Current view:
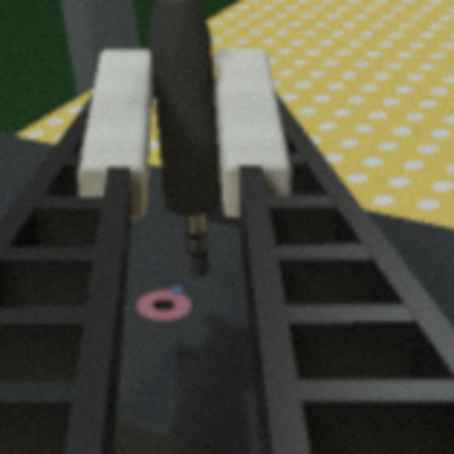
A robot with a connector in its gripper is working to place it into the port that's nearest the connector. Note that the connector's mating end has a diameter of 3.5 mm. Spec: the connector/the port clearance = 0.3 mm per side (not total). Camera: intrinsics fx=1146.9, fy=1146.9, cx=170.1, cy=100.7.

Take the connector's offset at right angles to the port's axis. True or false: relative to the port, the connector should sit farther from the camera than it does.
True
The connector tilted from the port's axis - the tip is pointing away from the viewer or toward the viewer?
away
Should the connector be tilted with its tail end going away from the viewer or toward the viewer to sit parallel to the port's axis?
away
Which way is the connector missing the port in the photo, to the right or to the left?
It's missing it to the right.
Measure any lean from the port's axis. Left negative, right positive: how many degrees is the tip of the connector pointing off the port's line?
4°
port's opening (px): (164, 305)
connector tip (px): (199, 273)
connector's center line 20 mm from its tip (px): (190, 168)
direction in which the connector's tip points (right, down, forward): [0.08, 0.90, 0.43]
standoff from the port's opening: 7.3 mm
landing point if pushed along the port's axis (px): (199, 310)
